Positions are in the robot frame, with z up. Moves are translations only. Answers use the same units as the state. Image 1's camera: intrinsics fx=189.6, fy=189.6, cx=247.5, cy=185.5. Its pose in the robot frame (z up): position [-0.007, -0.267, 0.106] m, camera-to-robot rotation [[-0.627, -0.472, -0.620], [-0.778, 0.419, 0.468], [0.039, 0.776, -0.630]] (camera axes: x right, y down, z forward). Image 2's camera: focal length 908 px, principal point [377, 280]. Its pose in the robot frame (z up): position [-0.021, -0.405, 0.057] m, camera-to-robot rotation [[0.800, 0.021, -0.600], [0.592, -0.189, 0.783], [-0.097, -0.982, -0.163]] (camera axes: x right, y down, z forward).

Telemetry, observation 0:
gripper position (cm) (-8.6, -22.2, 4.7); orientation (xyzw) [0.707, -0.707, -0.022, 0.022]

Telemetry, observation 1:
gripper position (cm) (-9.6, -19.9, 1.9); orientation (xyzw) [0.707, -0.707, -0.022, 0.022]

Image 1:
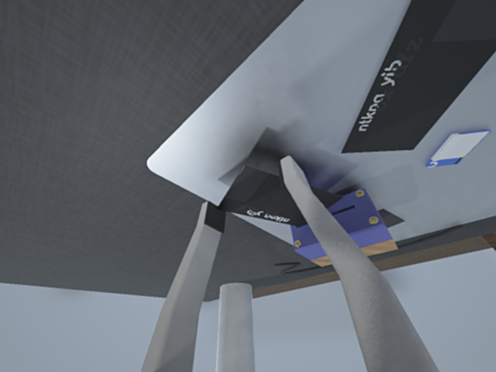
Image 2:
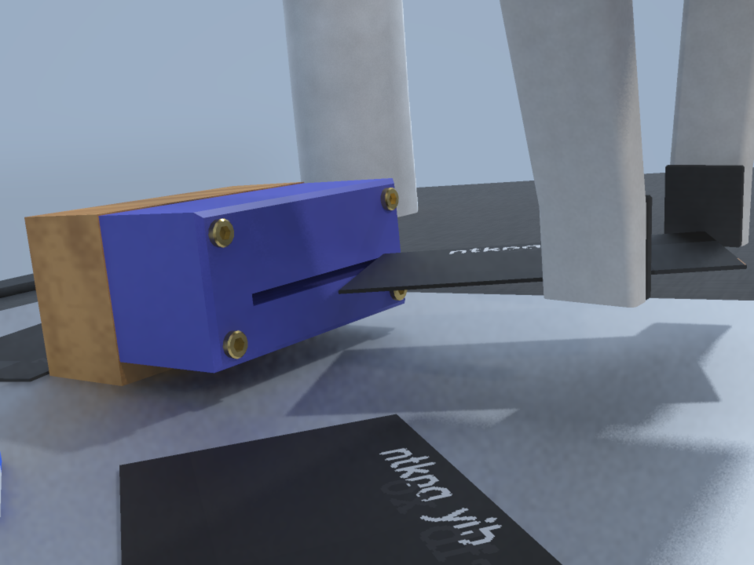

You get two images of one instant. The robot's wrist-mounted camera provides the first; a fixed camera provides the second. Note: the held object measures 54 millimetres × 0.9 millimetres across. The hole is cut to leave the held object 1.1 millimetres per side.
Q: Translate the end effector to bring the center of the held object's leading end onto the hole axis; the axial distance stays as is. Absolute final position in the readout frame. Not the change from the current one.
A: (-9.6, -19.8, 1.7)

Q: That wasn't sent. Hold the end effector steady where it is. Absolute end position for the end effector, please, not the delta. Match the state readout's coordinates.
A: (-9.6, -19.9, 1.9)
